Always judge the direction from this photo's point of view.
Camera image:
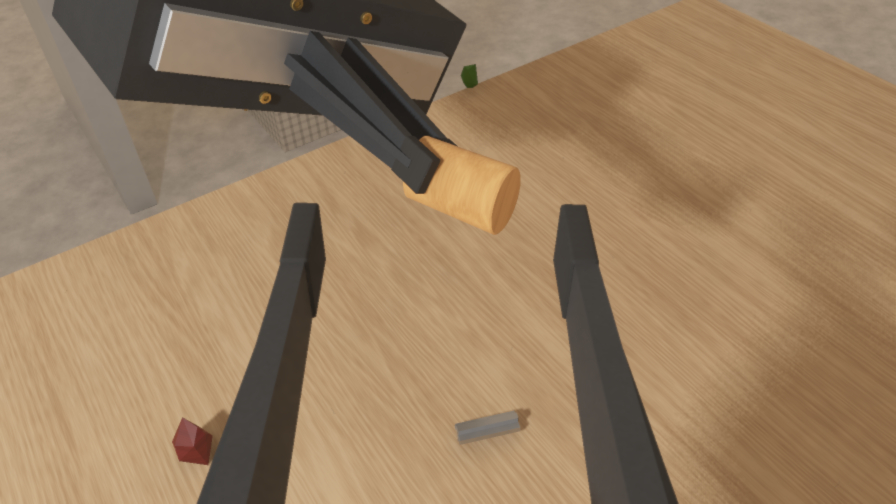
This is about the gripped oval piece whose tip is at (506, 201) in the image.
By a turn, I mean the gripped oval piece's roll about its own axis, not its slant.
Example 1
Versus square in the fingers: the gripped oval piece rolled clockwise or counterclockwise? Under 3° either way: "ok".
clockwise

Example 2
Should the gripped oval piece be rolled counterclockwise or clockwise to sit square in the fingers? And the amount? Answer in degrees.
counterclockwise, 8°
